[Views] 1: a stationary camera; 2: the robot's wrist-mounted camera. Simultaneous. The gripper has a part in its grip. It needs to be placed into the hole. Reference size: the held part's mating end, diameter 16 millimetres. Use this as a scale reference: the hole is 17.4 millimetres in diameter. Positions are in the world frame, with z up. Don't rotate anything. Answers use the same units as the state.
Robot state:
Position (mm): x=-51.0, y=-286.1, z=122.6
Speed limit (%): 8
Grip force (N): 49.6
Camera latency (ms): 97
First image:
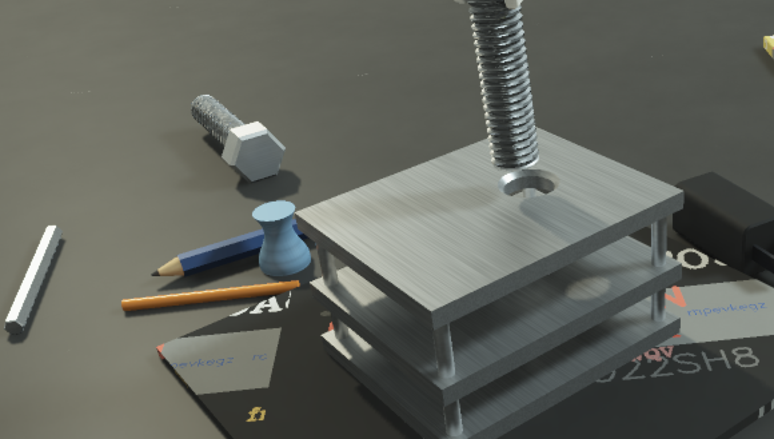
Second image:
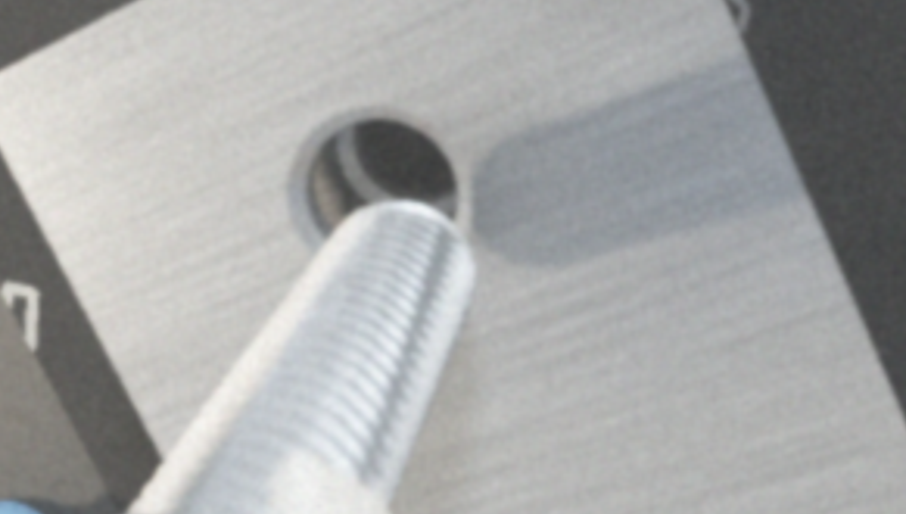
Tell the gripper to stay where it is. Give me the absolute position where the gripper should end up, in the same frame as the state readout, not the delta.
x=-51.0, y=-286.1, z=122.6
